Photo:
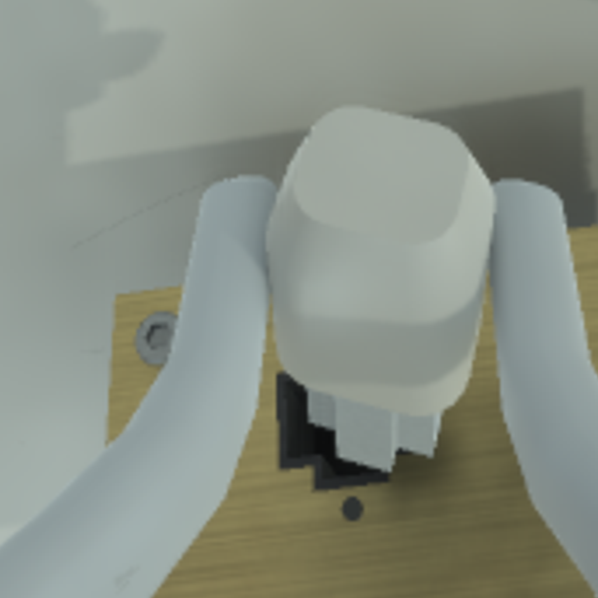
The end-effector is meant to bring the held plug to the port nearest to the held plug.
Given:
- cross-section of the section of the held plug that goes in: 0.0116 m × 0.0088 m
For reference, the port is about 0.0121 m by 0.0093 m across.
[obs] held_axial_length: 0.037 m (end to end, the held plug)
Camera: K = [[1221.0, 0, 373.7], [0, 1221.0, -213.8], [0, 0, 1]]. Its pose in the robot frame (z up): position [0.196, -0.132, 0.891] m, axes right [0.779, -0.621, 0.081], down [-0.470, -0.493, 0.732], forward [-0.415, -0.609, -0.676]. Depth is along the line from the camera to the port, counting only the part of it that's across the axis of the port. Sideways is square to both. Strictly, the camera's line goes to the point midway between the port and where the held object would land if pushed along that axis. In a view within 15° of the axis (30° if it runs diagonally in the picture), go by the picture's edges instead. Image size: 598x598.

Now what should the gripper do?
Tilt the held plug's rear end 12° left and 3° to the near side, pivoting on its tip. Twist it 19° counterclockwise, as seen from its rear end. Move the held plug 3 mm left and 3 mm to the far side. Then guide it straight in.
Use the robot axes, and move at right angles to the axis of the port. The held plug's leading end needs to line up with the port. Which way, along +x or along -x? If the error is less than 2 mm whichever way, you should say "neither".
-x
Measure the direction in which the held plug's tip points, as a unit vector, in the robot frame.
[-0.63, -0.76, 0.14]
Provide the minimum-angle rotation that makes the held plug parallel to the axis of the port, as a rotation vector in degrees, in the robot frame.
[7, -4, 10]
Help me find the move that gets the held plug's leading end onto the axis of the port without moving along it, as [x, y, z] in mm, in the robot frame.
[-3.6, 2.1, -1.8]
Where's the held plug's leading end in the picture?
x=379, y=404
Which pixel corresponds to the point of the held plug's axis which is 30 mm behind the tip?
x=381, y=227
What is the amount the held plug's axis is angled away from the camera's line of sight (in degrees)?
24°
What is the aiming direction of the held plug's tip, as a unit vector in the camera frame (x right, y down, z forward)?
[0.00, 0.78, 0.63]
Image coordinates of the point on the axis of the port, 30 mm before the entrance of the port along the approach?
x=282, y=304
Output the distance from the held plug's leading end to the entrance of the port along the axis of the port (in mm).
7 mm
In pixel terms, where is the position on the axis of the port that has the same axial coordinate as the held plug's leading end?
x=334, y=390
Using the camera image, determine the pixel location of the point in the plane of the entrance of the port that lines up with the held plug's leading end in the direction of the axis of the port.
x=390, y=425
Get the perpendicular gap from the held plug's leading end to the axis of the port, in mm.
5 mm
